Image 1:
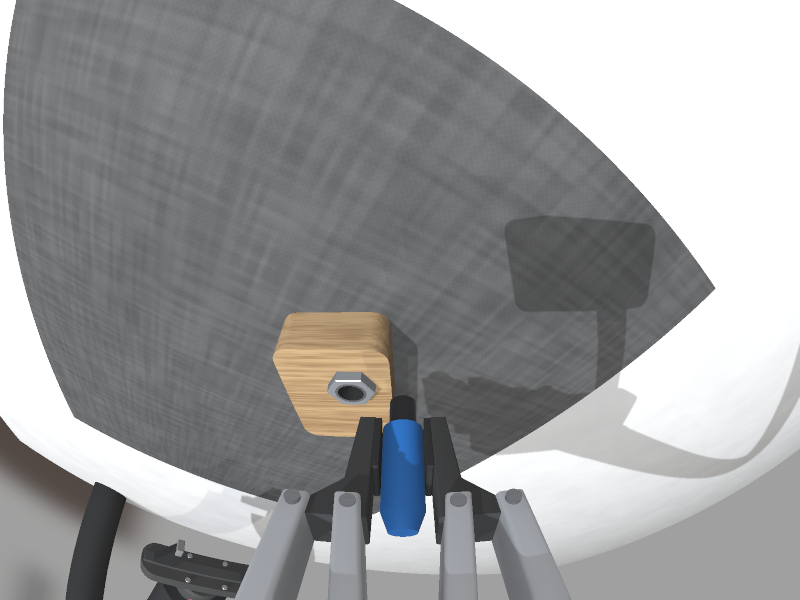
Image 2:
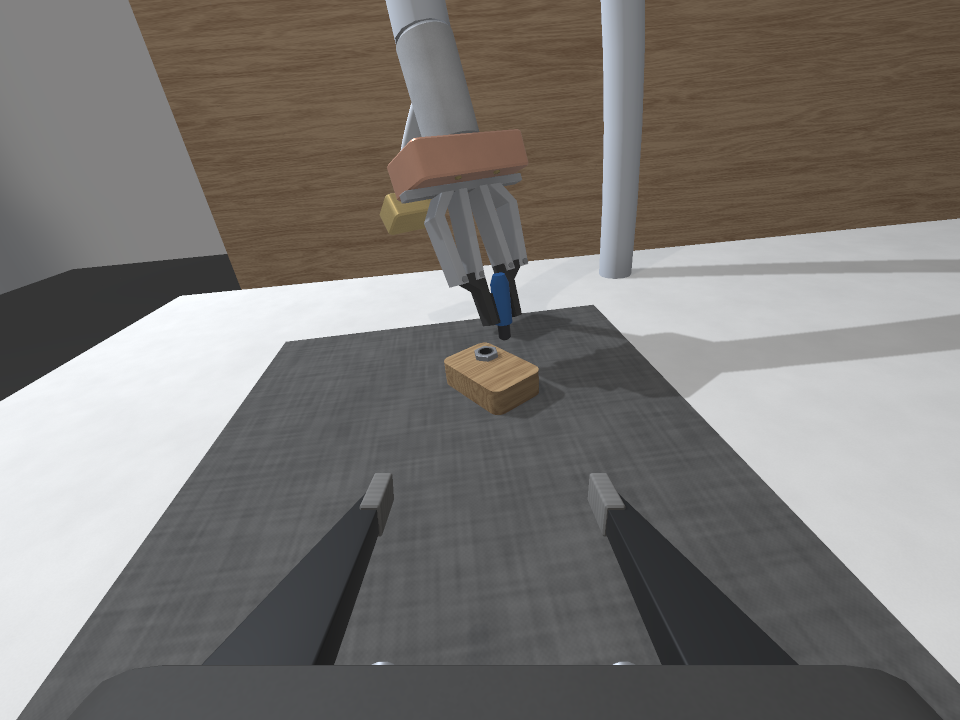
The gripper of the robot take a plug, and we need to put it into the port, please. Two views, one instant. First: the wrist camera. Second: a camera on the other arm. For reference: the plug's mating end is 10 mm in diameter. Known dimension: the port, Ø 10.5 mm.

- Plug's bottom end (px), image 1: (402, 400)
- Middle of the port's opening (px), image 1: (350, 393)
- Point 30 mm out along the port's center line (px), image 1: (343, 461)
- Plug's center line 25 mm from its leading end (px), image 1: (402, 456)
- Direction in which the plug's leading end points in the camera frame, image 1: [0.00, -0.59, 0.81]
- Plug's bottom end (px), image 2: (505, 338)
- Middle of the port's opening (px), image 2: (485, 351)
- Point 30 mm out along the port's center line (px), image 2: (482, 316)
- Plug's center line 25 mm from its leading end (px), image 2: (502, 309)
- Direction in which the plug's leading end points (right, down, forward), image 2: [0.12, 0.89, 0.43]
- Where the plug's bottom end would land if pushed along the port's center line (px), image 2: (505, 342)
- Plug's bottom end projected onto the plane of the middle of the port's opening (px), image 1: (403, 393)
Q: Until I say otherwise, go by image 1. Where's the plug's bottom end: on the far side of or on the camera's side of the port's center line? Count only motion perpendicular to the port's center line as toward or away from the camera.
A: Camera's side
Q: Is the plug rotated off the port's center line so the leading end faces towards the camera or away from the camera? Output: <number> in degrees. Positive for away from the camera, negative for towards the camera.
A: 4
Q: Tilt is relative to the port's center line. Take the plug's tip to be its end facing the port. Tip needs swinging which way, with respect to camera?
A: Toward the camera.
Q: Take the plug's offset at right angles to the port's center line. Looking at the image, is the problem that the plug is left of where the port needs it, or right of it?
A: It's right of it.
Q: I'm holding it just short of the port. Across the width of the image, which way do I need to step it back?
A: To the left.
